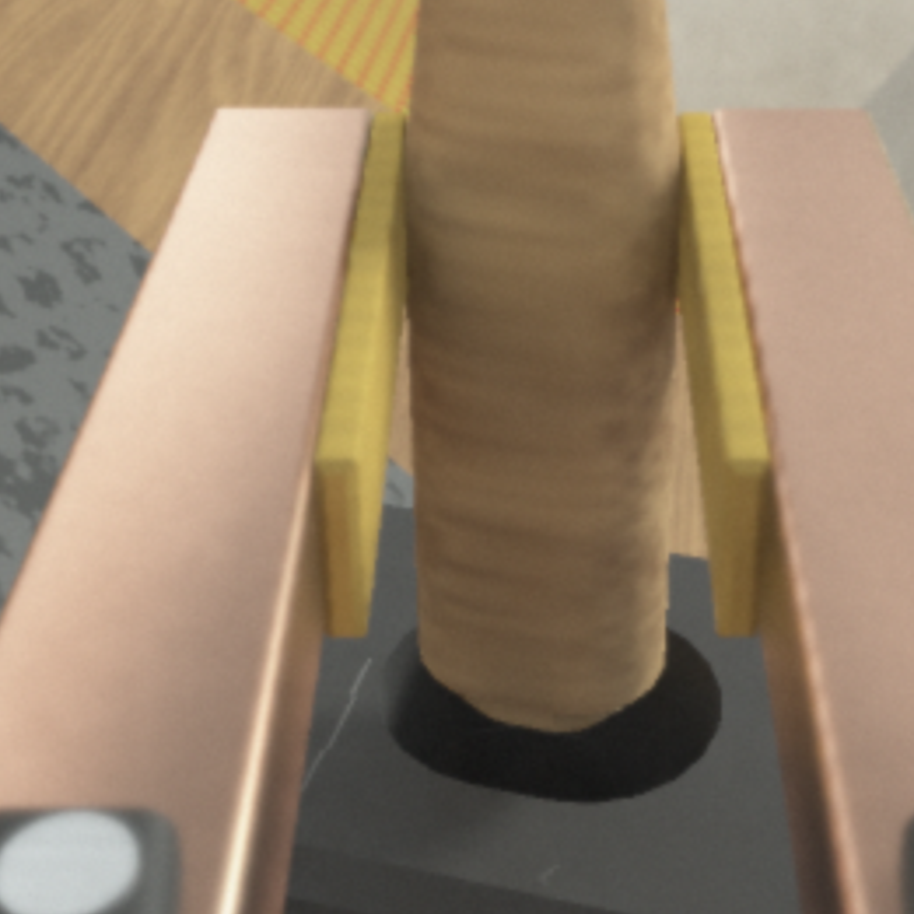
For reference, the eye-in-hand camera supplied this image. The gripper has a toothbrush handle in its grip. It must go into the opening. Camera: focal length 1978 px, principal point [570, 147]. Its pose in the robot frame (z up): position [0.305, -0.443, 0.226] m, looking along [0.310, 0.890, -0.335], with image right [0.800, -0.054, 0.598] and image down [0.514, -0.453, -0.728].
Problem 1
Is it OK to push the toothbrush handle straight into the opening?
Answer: Yes. It's lined up and straight, so slide it straight in.
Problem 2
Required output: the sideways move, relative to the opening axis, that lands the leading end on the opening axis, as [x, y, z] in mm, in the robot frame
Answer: [0.5, 1.8, 0.4]
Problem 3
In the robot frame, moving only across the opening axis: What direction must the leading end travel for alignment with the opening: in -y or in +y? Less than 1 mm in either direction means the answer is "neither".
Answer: +y
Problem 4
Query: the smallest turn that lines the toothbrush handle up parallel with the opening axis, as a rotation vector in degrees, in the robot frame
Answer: [0, 0, 0]
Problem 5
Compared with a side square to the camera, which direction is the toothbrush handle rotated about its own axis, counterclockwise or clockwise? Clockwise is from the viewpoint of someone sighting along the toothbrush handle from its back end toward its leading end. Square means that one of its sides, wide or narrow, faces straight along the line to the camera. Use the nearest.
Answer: clockwise
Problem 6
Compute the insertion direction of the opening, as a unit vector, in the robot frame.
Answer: [0.59, 0.00, -0.80]
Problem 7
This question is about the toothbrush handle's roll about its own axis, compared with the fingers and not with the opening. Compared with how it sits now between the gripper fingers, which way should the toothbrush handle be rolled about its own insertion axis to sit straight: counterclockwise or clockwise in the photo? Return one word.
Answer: counterclockwise
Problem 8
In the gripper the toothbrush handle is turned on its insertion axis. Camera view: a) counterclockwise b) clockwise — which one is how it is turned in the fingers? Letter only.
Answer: b
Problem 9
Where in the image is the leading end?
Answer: [541, 689]
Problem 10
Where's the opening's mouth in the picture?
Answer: [549, 692]
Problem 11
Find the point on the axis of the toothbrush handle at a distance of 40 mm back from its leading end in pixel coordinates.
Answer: [542, 177]
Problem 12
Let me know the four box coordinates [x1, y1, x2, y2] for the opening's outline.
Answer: [379, 595, 721, 803]
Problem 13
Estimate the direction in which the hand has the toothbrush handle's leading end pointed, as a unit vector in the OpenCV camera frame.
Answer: [-0.01, 0.89, 0.46]
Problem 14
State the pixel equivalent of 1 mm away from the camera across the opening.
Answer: 10.0
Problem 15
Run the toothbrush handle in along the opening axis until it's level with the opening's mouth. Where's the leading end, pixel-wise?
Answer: [541, 710]
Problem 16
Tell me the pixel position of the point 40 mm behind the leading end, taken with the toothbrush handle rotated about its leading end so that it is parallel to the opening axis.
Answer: [541, 177]
